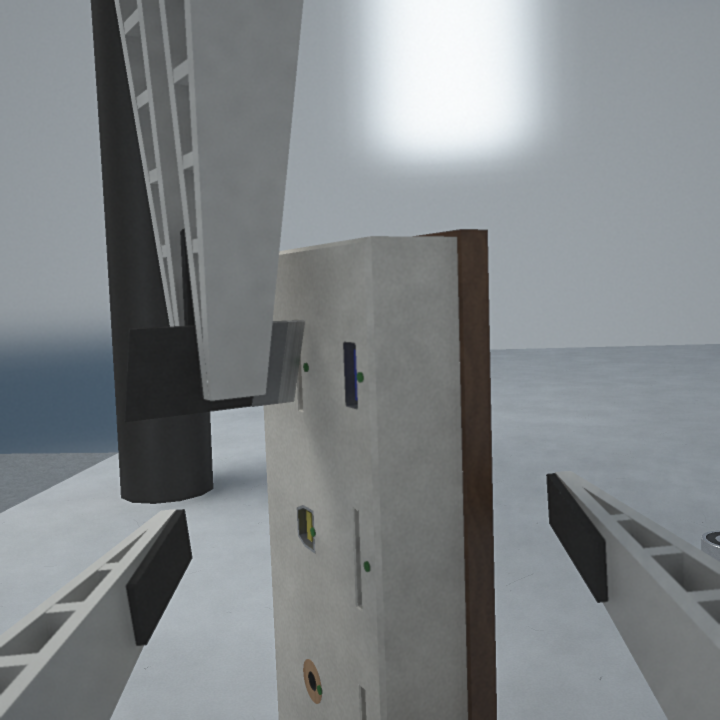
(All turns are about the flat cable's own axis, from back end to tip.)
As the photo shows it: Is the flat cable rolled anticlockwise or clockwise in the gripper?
clockwise
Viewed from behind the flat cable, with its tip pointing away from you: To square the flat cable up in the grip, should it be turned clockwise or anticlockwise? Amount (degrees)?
anticlockwise, 18 degrees
